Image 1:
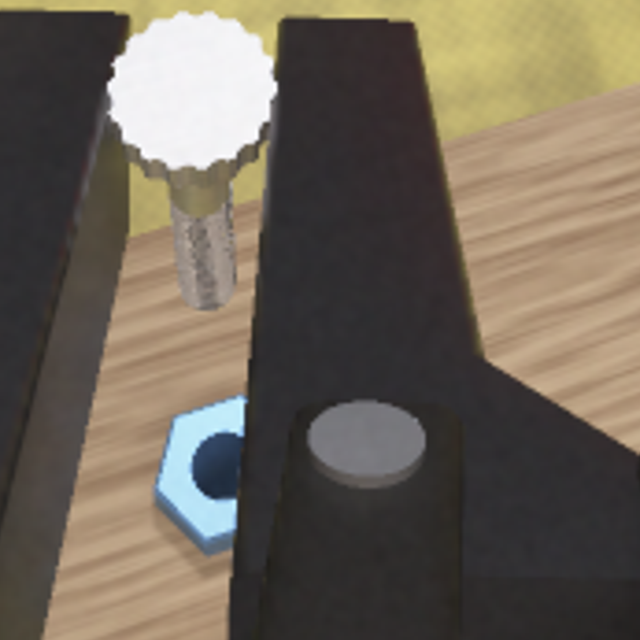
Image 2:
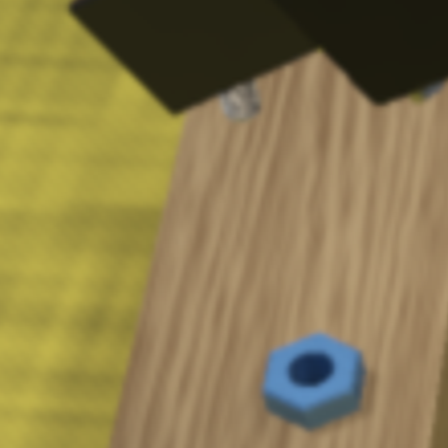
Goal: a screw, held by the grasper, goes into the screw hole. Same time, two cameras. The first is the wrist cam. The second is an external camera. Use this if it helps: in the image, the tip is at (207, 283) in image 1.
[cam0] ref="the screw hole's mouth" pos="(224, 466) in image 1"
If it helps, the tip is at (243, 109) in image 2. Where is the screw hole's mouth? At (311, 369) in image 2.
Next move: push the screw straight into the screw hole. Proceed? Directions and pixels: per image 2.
Yes. It's lined up and straight, so push it straight in.
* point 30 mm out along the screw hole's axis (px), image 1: (214, 337)
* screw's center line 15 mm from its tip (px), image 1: (200, 191)
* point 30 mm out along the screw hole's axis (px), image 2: (261, 181)
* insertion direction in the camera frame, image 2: [0.05, 0.65, 0.76]
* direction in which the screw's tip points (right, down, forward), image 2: [0.05, 0.65, 0.76]
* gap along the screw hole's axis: 40.7 mm
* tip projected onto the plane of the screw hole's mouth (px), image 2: (311, 370)
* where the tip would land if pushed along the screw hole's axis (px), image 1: (222, 468)
